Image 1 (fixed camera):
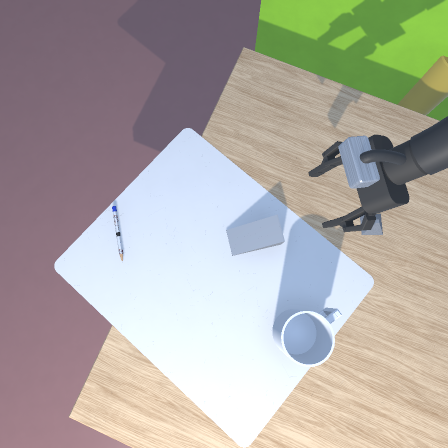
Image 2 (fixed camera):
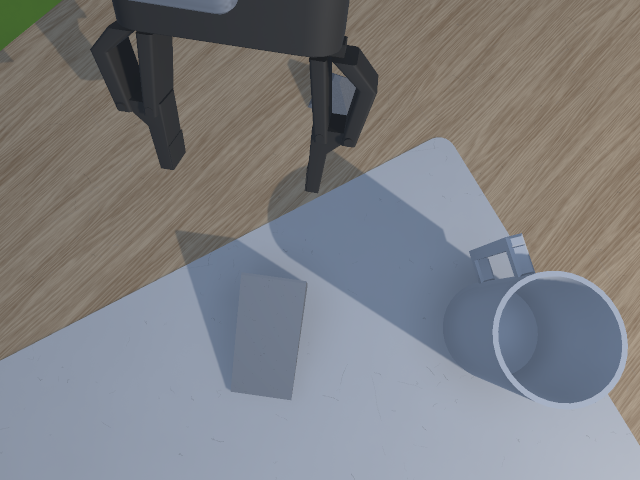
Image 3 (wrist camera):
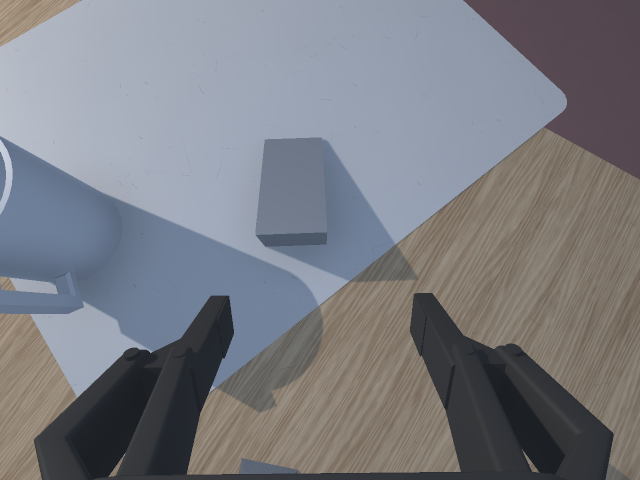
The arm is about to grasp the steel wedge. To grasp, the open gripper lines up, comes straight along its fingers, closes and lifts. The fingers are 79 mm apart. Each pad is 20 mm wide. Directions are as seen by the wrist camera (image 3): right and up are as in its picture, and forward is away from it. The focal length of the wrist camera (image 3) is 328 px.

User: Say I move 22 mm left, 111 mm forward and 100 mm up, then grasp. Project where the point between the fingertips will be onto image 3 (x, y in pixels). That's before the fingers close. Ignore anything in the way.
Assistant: [292, 153]

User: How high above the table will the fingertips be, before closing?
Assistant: 33 mm

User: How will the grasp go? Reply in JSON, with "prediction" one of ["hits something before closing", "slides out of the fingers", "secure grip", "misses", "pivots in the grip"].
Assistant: {"prediction": "misses"}

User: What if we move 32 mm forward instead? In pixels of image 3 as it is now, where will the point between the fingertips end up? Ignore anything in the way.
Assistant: [321, 300]

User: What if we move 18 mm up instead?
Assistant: [321, 271]
